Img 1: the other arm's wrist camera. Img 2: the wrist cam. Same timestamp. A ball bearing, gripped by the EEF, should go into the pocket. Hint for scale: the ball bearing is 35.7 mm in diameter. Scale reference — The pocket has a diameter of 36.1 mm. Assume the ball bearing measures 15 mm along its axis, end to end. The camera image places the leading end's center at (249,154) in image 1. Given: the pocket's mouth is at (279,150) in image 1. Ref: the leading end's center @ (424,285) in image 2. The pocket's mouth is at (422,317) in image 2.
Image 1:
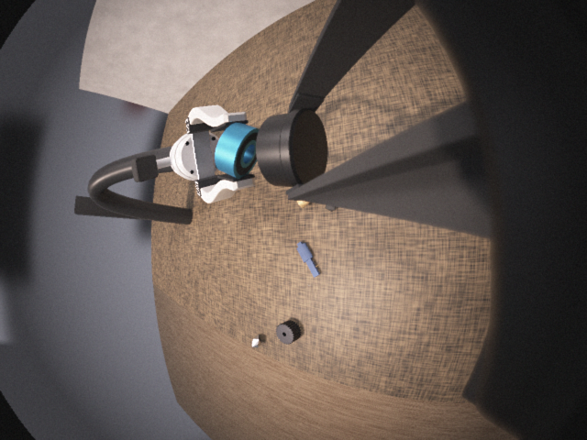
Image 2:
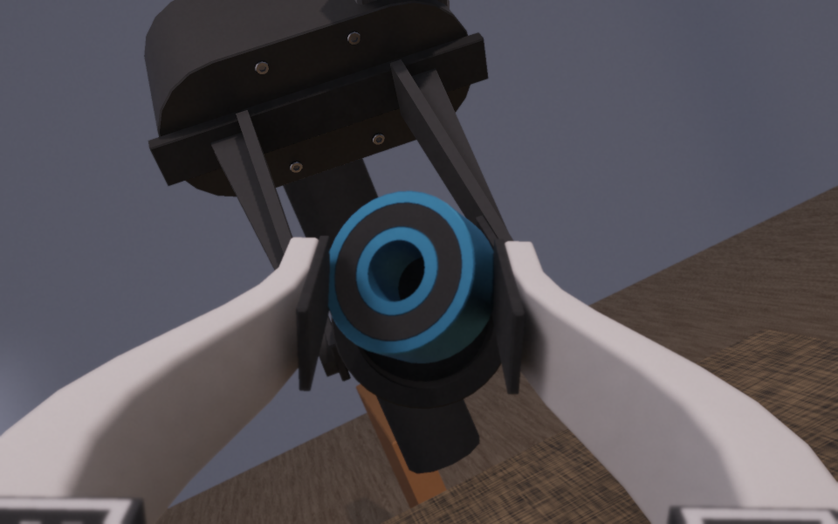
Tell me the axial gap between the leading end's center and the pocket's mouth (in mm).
18 mm
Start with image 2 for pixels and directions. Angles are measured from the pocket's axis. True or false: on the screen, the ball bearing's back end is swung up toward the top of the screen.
True
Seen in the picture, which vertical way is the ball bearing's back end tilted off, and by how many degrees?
Up, 12.4°
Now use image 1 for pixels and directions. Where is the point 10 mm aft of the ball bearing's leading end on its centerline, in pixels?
(236,149)
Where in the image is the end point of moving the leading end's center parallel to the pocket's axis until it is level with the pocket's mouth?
(271,152)
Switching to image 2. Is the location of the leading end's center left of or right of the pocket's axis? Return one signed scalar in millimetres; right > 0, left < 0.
0
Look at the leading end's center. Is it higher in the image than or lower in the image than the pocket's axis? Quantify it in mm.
Higher, 8 mm
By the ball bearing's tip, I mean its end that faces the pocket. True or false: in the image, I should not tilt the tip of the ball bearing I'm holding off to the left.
False
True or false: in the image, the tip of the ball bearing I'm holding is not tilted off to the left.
True
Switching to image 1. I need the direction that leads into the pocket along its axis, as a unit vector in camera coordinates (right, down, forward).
[0.86, 0.13, -0.49]
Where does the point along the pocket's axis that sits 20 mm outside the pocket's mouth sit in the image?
(255,152)
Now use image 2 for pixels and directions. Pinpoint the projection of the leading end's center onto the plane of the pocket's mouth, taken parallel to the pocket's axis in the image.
(424,284)
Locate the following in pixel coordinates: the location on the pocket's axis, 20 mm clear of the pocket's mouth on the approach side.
(423,321)
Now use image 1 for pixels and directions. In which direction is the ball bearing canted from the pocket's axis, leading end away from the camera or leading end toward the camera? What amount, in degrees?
Away, 15.0 deg
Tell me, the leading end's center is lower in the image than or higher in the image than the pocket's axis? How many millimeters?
Lower, 1 mm
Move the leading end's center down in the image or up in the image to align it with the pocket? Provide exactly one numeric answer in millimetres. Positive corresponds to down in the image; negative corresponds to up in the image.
-1
